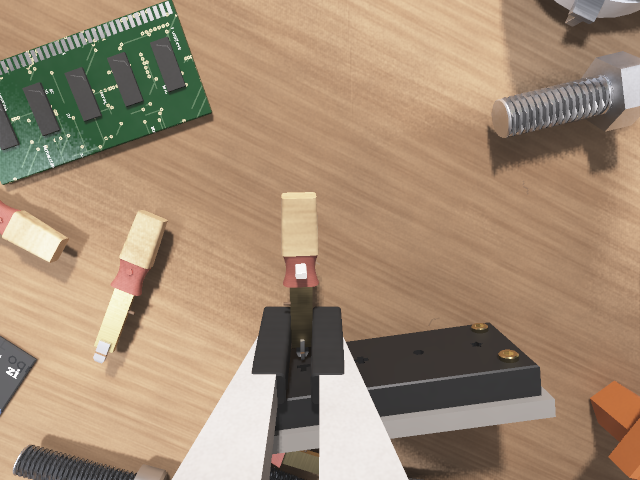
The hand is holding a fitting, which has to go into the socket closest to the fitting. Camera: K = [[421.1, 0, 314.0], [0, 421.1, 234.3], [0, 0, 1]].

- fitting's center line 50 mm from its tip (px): [299, 204]
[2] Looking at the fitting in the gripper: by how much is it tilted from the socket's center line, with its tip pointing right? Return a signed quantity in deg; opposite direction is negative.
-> -6.0
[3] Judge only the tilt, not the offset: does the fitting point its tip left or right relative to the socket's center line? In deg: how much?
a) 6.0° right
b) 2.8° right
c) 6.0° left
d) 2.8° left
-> c
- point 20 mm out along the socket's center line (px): [293, 304]
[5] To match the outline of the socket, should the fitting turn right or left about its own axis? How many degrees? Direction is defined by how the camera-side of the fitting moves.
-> Unclear from this view: somewhere between 19.0° left and 20.0° right. I'd look again from closer, or from another side.
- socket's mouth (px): [303, 367]
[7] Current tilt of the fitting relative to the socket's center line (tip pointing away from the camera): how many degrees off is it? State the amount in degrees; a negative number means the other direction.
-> +16.3
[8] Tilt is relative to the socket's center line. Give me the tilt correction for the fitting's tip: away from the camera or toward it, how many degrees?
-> Toward the camera, 16.3°
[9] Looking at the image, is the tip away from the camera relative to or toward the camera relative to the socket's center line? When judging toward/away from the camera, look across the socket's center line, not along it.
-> away
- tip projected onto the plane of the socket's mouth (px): [303, 362]
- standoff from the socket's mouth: 1.6 mm
